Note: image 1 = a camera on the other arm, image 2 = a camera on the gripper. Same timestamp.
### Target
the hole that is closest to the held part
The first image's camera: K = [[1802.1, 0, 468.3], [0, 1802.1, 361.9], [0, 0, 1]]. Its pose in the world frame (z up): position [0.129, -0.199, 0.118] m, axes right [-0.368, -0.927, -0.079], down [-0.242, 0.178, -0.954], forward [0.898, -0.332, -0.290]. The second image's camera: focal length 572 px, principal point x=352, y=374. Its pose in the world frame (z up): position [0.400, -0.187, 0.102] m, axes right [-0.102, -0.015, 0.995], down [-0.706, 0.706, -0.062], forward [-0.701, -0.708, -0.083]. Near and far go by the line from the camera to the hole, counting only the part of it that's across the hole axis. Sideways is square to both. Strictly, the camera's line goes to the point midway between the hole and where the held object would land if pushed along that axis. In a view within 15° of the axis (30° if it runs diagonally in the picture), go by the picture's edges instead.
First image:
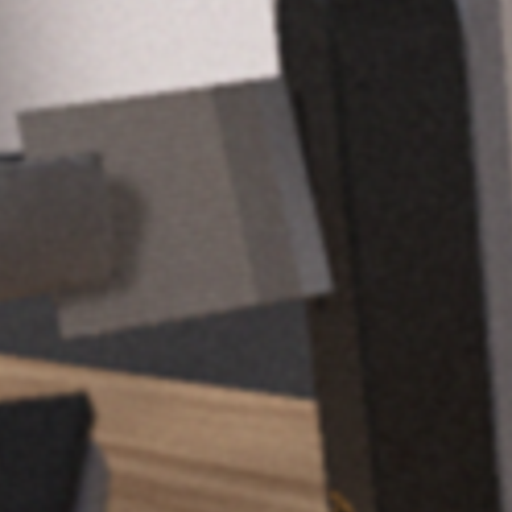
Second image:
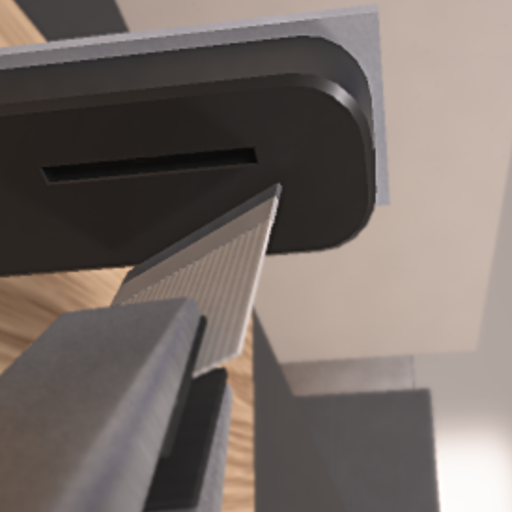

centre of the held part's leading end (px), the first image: x=307, y=182
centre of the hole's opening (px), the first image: x=310, y=207
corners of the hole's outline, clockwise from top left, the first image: x=296, y=94, x=301, y=95, x=324, y=317, x=320, y=314
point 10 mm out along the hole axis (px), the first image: x=241, y=218
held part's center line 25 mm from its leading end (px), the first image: x=120, y=211
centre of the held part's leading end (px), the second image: x=200, y=231
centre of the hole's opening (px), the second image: x=148, y=166
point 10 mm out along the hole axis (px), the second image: x=127, y=200
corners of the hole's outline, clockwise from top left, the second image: x=41, y=169, x=252, y=148, x=256, y=163, x=48, y=183
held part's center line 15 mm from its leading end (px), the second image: x=175, y=291
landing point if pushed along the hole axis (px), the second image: x=203, y=222
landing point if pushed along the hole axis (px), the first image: x=327, y=179
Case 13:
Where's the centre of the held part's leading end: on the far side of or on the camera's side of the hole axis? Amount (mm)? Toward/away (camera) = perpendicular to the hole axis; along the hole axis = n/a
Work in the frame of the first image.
camera's side, 10.4 mm
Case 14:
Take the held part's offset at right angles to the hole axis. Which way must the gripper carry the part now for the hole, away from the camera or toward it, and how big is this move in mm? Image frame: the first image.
Away from the camera, 10.4 mm.
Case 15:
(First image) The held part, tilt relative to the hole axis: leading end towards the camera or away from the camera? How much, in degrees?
0 degrees
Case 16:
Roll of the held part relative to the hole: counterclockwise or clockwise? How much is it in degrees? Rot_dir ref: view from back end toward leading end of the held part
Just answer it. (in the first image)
counterclockwise, 25 degrees
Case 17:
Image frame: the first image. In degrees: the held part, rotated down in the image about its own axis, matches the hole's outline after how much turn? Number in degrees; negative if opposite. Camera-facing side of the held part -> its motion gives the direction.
+25
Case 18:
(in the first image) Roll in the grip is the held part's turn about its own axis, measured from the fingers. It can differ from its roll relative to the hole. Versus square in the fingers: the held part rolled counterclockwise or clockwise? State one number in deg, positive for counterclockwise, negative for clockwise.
+23
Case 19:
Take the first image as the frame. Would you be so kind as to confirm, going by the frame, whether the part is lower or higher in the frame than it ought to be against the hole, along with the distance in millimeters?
Higher, 3.4 mm
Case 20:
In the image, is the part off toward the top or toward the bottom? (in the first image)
Top
